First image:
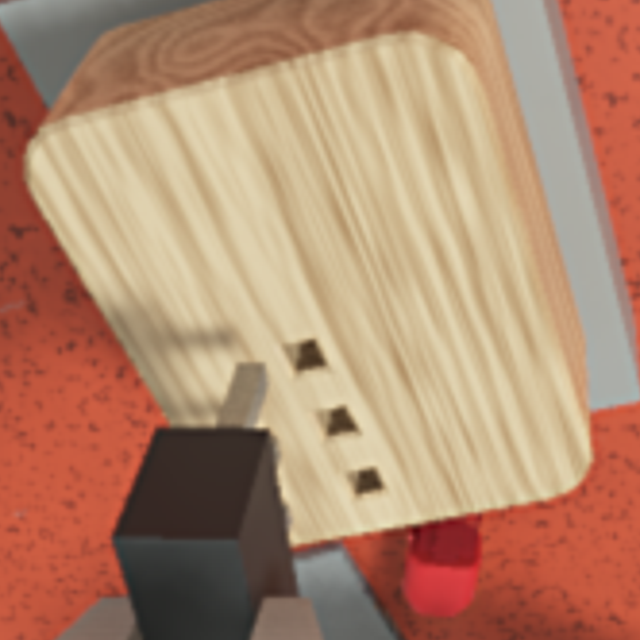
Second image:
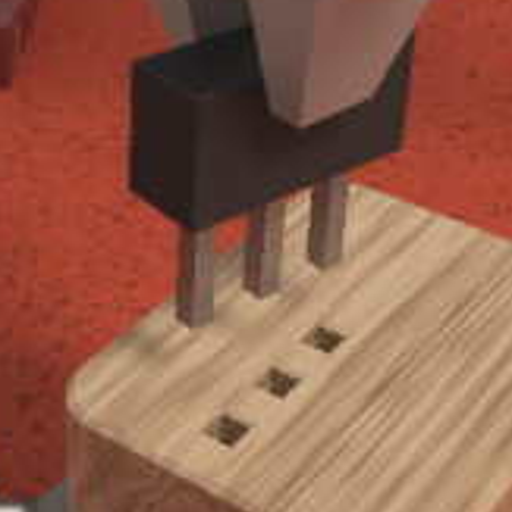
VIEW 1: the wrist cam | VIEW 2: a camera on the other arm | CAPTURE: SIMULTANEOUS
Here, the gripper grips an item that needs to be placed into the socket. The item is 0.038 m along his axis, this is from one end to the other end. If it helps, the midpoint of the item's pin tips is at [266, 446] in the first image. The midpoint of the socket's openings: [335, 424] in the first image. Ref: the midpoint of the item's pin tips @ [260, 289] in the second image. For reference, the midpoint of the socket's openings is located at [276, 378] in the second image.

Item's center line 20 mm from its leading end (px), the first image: [237, 548]
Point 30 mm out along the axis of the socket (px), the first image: [305, 580]
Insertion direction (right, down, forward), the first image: [0.01, -0.69, 0.73]
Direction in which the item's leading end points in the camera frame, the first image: [0.02, -0.66, 0.75]
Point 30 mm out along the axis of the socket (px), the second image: [286, 194]
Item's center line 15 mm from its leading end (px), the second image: [267, 197]
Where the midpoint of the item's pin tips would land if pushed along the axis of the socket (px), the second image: [258, 340]
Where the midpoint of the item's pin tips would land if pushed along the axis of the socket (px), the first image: [276, 404]
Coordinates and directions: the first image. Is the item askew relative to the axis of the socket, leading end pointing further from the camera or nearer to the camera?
Further
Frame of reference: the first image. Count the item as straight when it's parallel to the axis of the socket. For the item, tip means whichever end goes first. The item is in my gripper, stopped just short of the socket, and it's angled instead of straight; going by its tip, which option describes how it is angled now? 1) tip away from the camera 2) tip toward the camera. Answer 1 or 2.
1
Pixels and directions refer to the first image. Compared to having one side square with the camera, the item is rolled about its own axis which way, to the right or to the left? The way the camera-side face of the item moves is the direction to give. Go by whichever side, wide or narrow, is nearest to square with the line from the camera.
Left
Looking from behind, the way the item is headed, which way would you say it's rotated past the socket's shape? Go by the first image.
Clockwise.
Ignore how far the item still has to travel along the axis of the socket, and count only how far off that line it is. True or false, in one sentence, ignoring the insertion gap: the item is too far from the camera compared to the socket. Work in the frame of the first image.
False, it is not too far from the camera.
